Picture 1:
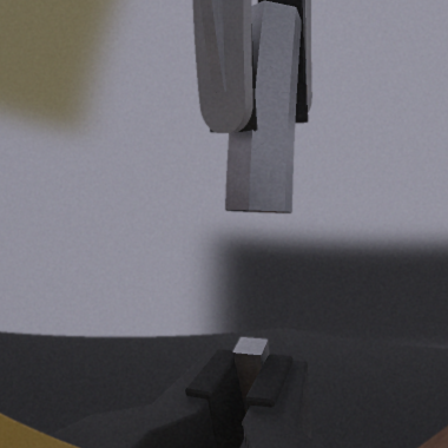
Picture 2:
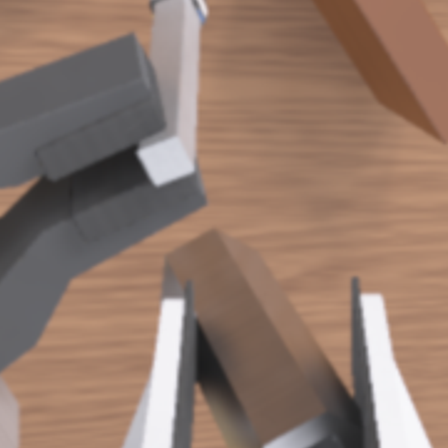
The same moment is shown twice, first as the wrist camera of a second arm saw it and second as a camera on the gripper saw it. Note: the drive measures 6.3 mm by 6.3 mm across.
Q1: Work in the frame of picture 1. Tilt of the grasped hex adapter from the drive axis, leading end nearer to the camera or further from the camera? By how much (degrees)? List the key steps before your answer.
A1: If it were straight, the grasped hex adapter would be seen about 74° from end-on
It's seen about 90° from end-on
Its tail end leans 90 - 74 = 16° further from the camera, so its leading end points nearer to the camera
Answer: nearer, 16 degrees

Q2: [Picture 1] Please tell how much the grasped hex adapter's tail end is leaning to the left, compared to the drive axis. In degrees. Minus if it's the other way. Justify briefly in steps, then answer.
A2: Leading end at (259, 212)
30 mm back along its center line: (266, 70)
If it were straight, that would be at (254, 61)
The difference has a component of 14.1 px to the right
At about 4.85 px/mm, that's 14.1 / 4.85 = 2.9 mm
Its tail end leans asin(2.9 / 30) = 6° that way, so its leading end points to the left
Answer: -6

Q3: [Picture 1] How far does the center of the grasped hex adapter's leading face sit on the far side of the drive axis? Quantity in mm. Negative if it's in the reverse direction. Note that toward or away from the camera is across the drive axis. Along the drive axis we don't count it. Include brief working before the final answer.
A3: Picture 1: leading end at (259, 212), drive at (250, 345)
Picture 2: leading end at (208, 276), drive at (166, 161)
Let g be the gap along the axis, d the offset away from picture 1's camera, and s the offset to the right in picture 1
s ≈ 4.8 mm
In picture 1 it looks 26.2 mm out along the axis: 0.84 g + 0.55 d - 0.02 s = 26.2
In picture 2 it looks 14.3 mm out along the axis: 0.5 g - 0.63 d + 0.6 s = 14.3
Solving: g = 28.4 mm, d = 4.4 mm
Answer: +4.4
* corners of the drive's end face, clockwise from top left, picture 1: (240, 336), (268, 339), (261, 355), (232, 352)
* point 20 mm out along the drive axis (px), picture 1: (239, 261)
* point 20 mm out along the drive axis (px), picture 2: (160, 236)
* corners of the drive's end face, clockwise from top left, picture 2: (137, 151), (177, 135), (195, 170), (155, 185)
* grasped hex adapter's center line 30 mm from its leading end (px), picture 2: (278, 402)
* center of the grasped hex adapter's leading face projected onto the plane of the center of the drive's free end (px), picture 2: (210, 164)
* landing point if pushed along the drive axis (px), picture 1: (270, 333)
